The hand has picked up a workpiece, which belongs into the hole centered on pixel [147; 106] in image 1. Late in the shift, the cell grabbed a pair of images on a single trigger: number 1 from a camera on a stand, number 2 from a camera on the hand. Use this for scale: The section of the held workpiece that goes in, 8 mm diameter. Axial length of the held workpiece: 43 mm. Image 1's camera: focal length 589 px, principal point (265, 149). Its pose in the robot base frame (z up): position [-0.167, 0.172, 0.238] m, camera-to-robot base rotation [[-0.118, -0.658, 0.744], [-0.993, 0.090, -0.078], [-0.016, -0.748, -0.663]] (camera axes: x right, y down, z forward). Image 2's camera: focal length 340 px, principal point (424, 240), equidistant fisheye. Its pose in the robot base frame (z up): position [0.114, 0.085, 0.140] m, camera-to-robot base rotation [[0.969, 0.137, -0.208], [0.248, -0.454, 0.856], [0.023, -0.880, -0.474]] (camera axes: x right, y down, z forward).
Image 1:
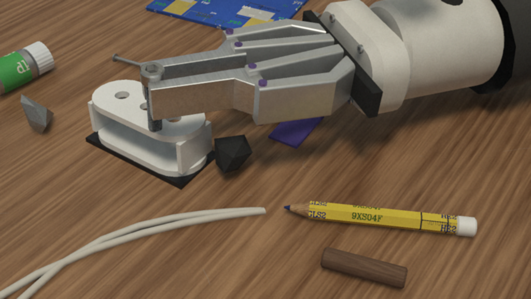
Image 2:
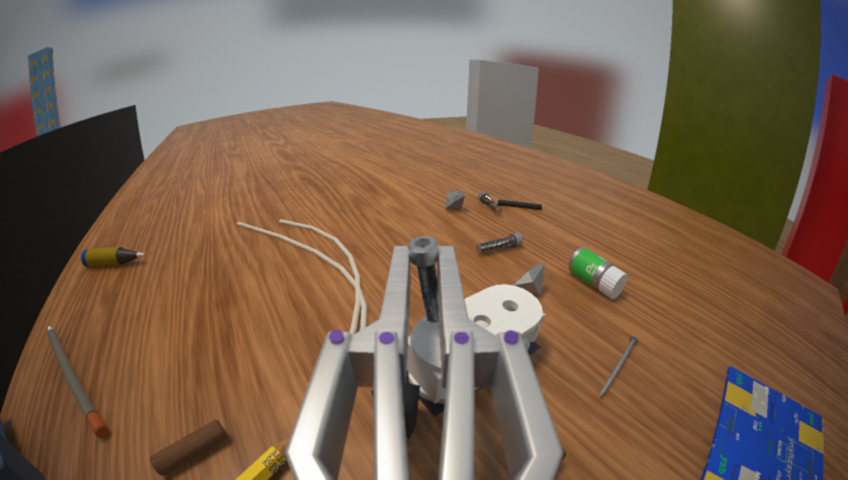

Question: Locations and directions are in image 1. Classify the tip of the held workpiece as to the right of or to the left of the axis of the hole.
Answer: Right
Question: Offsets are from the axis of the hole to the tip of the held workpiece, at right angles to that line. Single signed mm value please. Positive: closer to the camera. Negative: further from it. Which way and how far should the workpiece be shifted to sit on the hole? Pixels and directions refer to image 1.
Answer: -23.5
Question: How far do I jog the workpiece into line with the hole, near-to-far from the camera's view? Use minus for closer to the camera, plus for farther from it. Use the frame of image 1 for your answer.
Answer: +23.5 mm
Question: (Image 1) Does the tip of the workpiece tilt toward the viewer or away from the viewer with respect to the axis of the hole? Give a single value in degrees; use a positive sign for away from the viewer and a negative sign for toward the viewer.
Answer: 11
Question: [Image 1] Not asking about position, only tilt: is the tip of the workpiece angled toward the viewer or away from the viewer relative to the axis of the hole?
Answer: Away
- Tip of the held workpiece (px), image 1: (155, 127)
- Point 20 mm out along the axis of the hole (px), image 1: (143, 76)
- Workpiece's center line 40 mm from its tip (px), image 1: (152, 72)
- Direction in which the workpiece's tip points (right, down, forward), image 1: [-0.10, 0.66, 0.74]
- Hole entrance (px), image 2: (482, 321)
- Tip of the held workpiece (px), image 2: (433, 317)
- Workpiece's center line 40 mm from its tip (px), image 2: (423, 248)
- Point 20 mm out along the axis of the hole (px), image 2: (490, 289)
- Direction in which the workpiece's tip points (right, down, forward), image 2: [0.13, 0.84, 0.53]
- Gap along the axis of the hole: 0.8 mm
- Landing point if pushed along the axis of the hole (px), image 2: (433, 318)
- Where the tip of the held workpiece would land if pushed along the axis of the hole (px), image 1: (155, 129)
